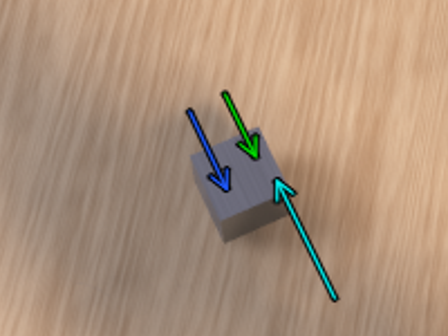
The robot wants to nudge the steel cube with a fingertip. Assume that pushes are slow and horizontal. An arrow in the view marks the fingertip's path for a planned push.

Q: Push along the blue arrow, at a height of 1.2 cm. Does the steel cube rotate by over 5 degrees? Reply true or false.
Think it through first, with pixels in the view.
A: The push goes from (189, 111) to (226, 188).
In the view, it goes mostly down.
The center of mass is at (240, 185).
The push's line passes left of the center of mass.
Pushing down, left of the center of mass, turns it counterclockwise.
Answer: true
